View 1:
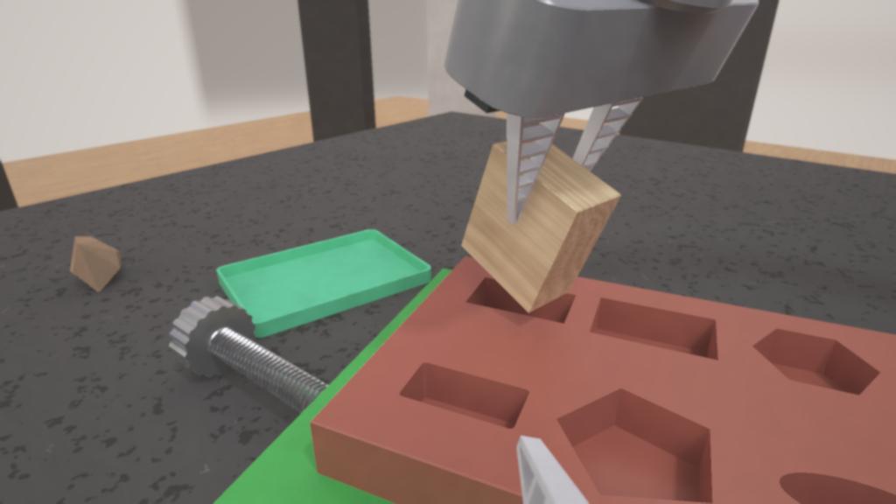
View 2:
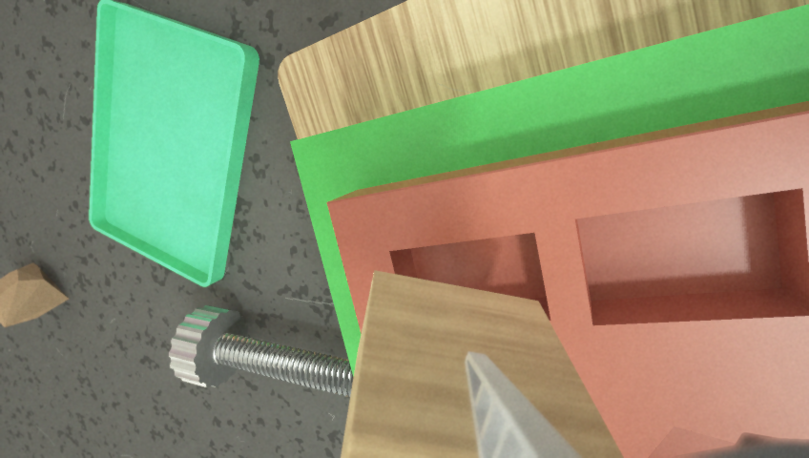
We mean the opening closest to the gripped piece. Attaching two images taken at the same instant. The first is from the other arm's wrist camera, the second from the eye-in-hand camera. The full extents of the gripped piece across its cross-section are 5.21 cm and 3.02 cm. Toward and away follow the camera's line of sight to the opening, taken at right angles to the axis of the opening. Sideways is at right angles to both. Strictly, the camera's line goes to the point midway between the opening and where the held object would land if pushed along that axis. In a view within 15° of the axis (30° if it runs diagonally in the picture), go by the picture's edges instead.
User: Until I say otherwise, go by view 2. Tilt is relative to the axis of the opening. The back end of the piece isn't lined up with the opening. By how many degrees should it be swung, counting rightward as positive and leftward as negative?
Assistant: -20.6°

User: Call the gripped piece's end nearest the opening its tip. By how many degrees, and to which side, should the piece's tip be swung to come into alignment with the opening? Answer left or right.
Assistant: 20.6 degrees, right

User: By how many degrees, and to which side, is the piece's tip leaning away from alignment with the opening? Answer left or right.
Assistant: 20.6 degrees, left

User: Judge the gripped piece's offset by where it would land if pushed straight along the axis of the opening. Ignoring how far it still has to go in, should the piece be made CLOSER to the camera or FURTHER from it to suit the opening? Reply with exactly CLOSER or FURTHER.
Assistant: CLOSER

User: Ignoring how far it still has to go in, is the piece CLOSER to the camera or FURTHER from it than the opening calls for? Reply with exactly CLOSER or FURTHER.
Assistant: FURTHER

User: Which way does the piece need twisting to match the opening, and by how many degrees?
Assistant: Counterclockwise, 26.5°

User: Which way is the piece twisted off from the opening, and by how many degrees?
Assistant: Clockwise, 26.5°
